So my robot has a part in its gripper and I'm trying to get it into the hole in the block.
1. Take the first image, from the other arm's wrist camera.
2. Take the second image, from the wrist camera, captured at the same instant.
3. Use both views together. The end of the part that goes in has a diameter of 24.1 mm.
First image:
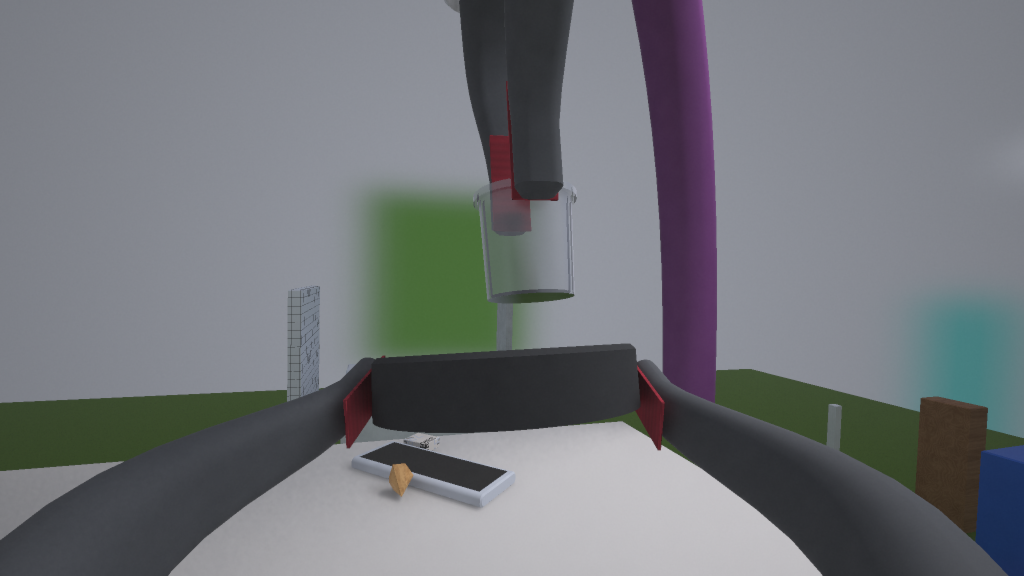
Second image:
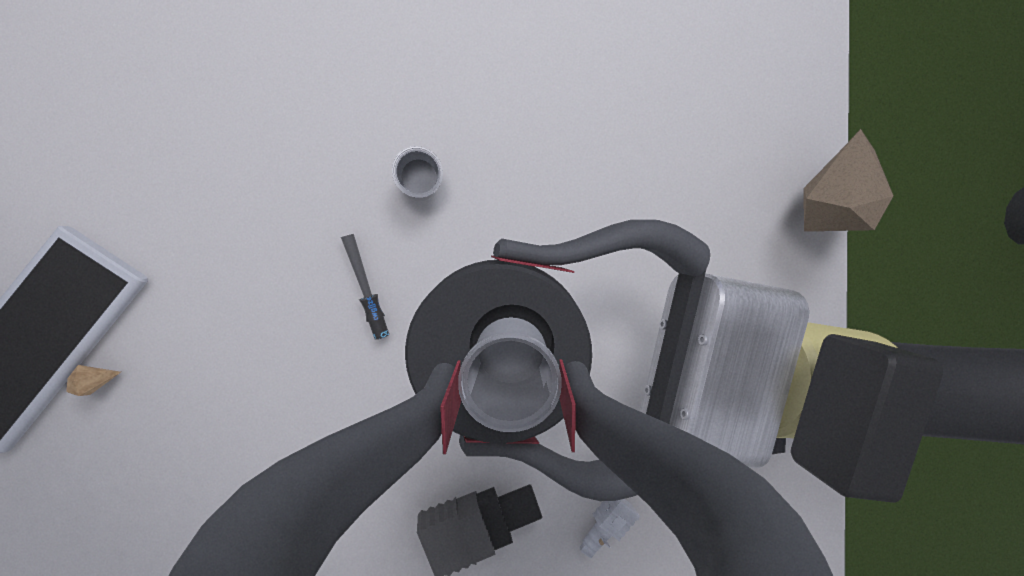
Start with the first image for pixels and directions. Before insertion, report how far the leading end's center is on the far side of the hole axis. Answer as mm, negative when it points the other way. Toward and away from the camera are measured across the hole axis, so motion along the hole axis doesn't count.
1
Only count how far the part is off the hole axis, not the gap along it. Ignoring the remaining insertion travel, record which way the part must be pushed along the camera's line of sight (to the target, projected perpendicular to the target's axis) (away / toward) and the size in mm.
Toward, 1 mm
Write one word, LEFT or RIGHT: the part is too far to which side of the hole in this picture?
RIGHT
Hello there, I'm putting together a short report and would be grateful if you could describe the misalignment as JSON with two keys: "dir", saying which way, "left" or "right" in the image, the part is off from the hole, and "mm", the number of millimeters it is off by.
{"dir": "right", "mm": 2}
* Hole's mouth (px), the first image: (525, 349)
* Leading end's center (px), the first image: (530, 298)
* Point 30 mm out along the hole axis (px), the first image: (519, 241)
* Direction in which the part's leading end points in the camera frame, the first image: [0.06, 0.99, -0.12]
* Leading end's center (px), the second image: (511, 351)
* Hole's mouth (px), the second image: (512, 346)
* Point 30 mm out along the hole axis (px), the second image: (511, 375)
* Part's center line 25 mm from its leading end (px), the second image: (510, 378)
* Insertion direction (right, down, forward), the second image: [-0.01, -0.19, 0.98]
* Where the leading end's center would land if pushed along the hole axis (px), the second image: (511, 339)
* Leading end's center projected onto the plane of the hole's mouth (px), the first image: (534, 348)
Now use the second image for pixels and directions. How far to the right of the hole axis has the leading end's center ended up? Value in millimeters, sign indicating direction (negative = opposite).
0
